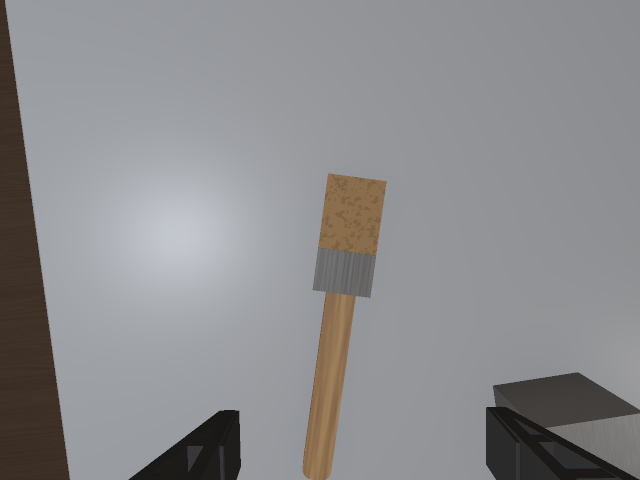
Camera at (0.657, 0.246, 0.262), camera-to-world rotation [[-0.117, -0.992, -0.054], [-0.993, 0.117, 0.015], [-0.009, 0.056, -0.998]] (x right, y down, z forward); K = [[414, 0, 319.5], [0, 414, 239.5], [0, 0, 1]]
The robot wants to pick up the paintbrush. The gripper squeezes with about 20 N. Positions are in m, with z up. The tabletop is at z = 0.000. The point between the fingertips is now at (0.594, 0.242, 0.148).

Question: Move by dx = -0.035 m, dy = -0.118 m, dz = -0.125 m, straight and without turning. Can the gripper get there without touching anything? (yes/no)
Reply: yes

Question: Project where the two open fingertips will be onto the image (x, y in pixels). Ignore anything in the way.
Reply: (490, 359) and (609, 357)

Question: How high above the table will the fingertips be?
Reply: 0.023 m
